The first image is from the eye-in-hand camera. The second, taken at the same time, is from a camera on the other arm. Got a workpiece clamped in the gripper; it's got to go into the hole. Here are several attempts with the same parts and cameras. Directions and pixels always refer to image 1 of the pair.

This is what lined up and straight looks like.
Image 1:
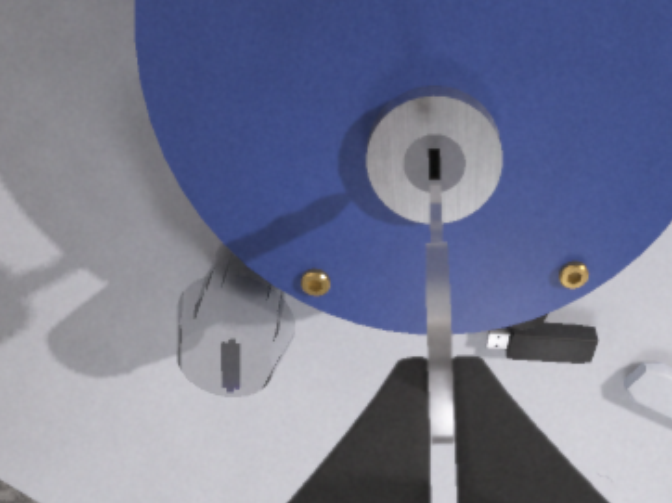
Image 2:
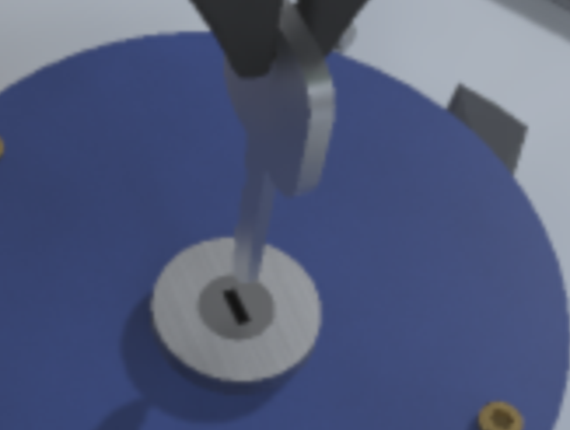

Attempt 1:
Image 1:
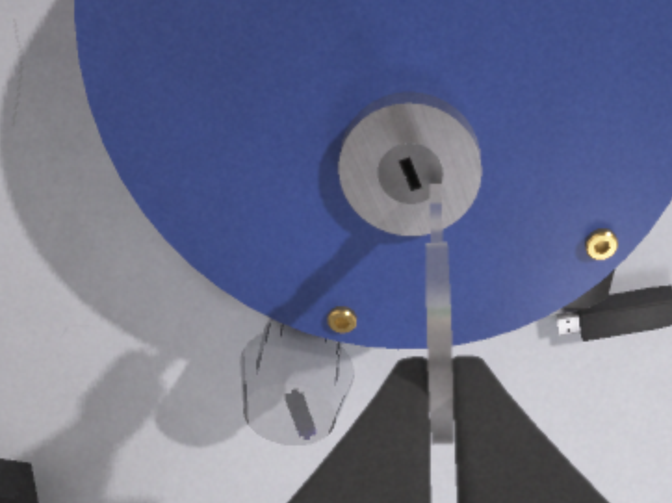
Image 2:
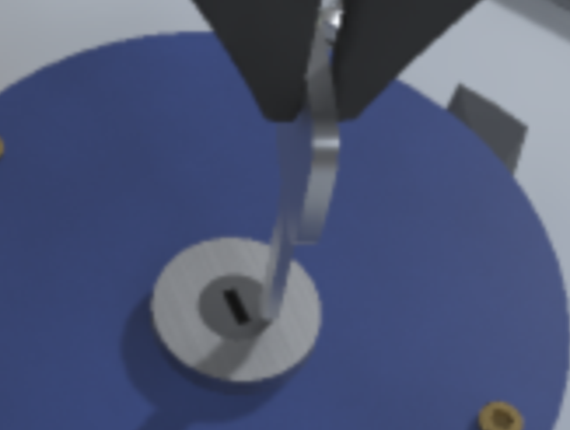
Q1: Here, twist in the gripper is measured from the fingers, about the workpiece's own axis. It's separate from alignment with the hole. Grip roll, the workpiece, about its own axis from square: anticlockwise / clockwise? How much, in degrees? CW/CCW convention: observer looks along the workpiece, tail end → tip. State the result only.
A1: 0 deg
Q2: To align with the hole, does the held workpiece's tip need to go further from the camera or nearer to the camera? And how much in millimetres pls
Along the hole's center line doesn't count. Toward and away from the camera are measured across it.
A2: 1.9 mm nearer
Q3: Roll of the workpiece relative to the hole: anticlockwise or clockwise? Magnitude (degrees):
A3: 18 deg clockwise
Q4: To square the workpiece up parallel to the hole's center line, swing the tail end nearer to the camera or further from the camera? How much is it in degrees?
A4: 0 deg
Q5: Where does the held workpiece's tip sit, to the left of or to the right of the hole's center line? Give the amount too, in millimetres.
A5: 4.7 mm right
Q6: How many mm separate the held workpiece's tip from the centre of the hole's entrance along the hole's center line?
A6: 1.7 mm

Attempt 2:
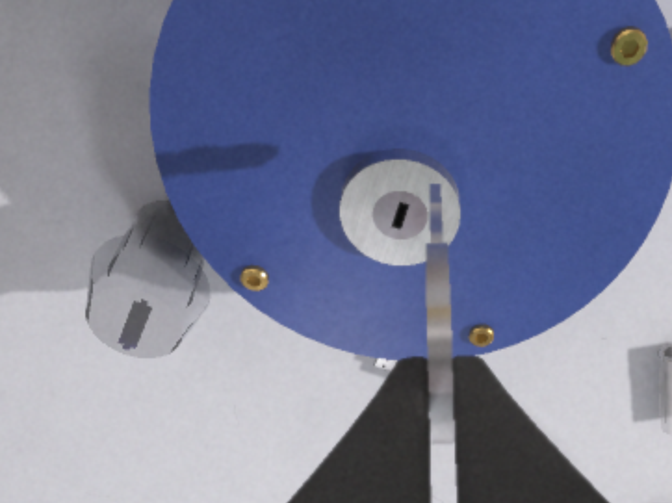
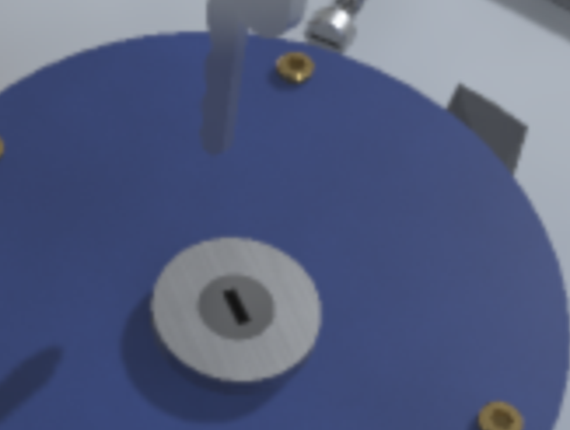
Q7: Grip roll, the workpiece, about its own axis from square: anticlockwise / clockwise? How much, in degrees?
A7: 0 deg
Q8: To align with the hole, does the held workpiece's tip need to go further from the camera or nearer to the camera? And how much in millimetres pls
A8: 17.5 mm further
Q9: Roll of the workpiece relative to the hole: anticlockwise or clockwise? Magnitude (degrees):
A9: 20 deg anticlockwise
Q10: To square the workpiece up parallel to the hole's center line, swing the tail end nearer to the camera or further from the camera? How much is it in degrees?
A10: 1 deg further
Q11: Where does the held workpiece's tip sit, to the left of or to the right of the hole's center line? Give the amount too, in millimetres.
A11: 7.2 mm right
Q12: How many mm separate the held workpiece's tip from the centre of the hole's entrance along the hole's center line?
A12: 17.9 mm

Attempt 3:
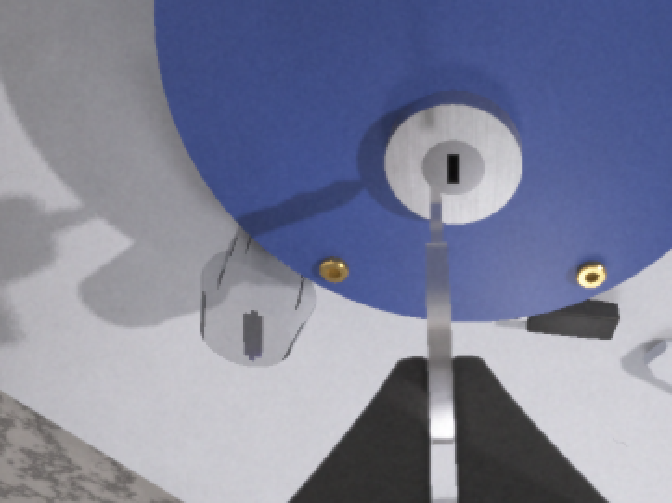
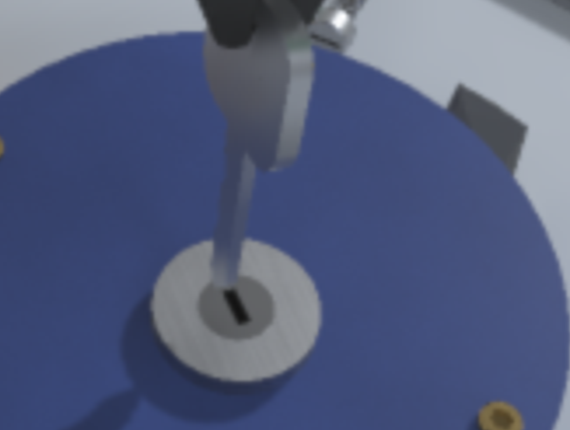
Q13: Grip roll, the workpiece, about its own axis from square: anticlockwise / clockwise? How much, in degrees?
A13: 0 deg
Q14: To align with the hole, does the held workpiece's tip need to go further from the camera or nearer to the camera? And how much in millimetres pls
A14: 0.6 mm further
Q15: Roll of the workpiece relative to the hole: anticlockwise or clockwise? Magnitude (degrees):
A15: 0 deg
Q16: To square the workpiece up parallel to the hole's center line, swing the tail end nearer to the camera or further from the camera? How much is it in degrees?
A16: 7 deg further
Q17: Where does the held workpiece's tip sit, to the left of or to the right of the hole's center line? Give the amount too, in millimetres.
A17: 3.2 mm left
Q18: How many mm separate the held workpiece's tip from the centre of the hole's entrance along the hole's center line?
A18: 7.6 mm

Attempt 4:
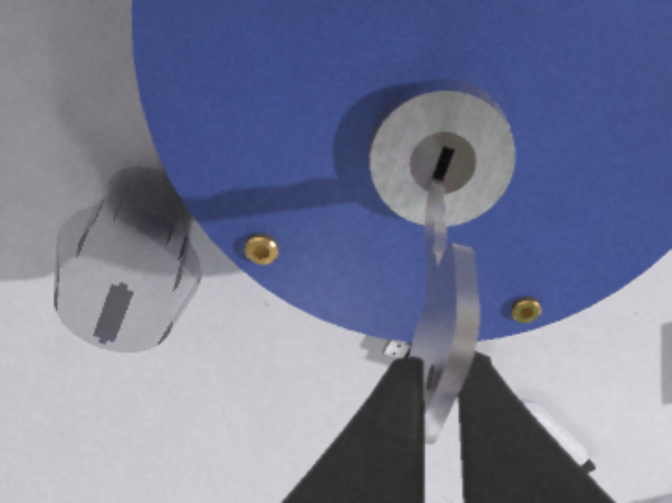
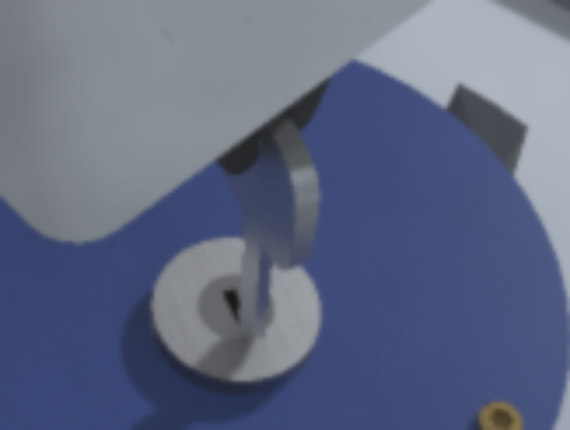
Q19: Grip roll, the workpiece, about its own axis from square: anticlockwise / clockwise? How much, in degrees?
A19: 18 deg clockwise
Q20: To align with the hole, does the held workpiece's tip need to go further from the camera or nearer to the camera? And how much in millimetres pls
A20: 4.6 mm nearer
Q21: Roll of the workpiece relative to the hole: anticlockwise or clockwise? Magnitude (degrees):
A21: 2 deg anticlockwise
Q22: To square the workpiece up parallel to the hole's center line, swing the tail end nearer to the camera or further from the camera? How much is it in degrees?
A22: 2 deg further
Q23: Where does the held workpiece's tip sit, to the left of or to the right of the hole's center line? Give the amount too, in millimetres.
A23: 2.2 mm left
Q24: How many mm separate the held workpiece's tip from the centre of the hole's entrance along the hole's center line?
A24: 0.2 mm
